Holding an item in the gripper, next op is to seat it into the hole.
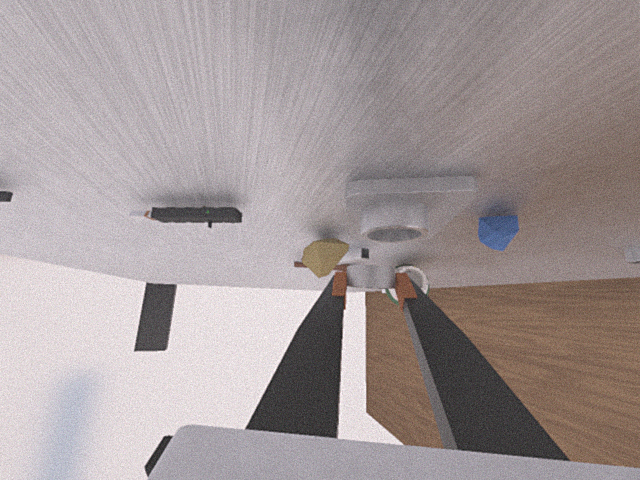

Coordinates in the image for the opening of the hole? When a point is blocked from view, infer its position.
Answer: [393, 235]
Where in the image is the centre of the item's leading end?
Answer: [371, 267]
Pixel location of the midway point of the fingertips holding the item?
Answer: [370, 279]
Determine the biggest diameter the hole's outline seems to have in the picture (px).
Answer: 55 px
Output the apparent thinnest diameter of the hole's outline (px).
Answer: 13 px
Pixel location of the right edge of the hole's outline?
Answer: [421, 235]
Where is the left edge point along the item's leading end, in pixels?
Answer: [347, 267]
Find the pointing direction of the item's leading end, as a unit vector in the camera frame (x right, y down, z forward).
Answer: [0.05, -0.98, 0.19]
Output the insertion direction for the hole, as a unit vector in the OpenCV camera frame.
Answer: [0.03, -0.97, 0.22]
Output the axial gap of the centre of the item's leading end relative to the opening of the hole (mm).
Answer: 12.2 mm
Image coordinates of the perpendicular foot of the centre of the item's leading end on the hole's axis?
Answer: [394, 263]
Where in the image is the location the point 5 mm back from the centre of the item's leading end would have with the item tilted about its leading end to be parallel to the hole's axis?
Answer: [371, 278]
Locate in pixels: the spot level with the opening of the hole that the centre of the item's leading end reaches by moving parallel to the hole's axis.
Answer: [370, 242]
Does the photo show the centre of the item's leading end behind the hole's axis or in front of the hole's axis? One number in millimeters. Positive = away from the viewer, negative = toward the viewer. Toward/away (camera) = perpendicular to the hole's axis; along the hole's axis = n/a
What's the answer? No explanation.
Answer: 12.5
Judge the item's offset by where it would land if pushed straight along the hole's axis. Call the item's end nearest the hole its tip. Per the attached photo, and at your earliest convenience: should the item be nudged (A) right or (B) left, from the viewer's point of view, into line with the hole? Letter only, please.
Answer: A
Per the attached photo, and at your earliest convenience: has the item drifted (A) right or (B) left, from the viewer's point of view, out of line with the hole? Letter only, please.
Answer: B
